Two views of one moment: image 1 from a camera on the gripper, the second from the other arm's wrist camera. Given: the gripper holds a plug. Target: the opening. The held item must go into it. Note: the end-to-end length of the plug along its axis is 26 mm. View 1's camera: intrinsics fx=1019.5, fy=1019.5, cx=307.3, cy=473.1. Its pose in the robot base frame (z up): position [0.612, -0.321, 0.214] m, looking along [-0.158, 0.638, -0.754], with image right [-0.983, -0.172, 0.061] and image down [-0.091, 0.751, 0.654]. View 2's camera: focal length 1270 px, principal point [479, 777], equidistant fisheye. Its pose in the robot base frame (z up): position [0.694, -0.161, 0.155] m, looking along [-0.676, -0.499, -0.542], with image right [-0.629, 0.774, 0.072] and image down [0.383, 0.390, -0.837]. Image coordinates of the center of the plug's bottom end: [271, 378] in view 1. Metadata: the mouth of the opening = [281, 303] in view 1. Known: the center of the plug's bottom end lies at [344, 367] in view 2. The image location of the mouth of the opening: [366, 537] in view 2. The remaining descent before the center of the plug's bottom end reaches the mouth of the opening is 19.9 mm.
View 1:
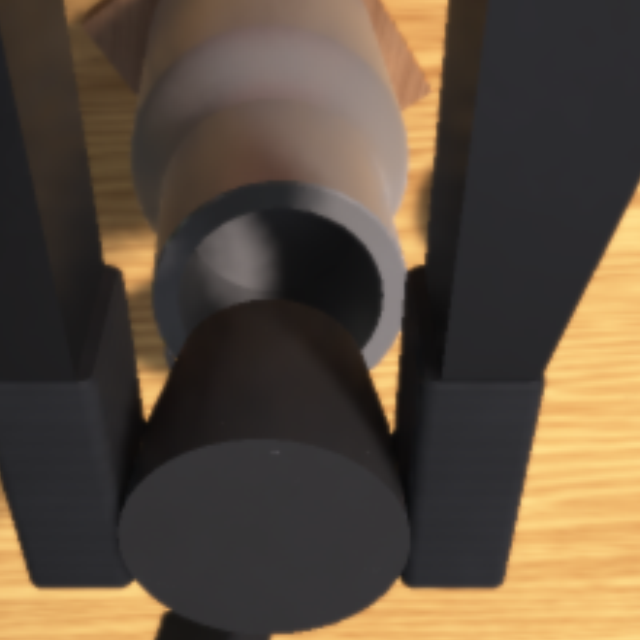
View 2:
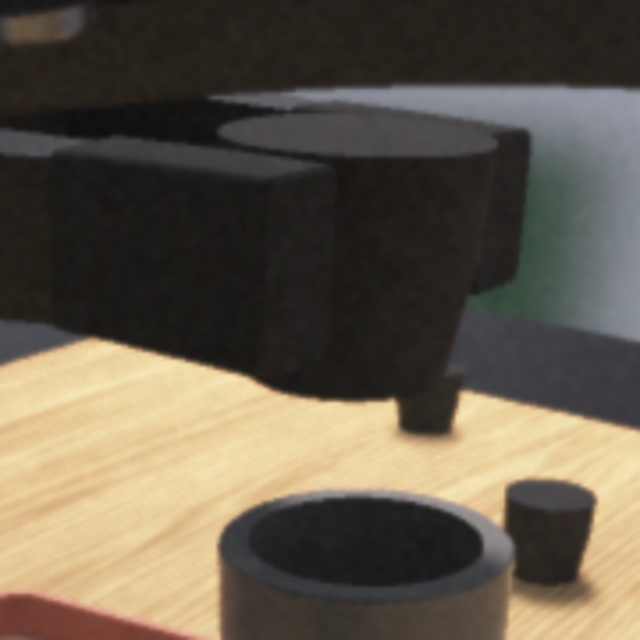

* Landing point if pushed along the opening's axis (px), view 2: [339, 537]
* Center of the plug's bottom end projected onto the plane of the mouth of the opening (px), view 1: [266, 287]
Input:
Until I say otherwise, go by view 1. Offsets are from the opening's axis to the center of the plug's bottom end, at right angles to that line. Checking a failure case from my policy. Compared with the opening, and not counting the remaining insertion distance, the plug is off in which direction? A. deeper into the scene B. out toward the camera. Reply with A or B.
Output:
B
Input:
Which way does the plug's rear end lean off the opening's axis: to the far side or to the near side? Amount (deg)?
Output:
Far side, 3 degrees
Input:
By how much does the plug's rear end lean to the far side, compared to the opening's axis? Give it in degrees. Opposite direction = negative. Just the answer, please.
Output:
3
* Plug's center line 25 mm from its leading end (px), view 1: [264, 542]
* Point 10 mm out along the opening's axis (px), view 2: [369, 454]
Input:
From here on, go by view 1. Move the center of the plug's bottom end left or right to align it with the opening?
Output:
Right
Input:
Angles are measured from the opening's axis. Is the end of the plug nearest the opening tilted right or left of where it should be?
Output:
right
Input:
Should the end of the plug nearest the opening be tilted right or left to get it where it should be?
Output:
left
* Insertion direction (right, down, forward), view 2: [-0.07, 0.84, 0.54]
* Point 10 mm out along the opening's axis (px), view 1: [284, 346]
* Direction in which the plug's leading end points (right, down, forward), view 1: [0.00, -0.70, 0.72]
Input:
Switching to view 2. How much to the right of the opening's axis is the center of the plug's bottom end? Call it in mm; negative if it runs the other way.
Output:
-3
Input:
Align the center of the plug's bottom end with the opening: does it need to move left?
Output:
No
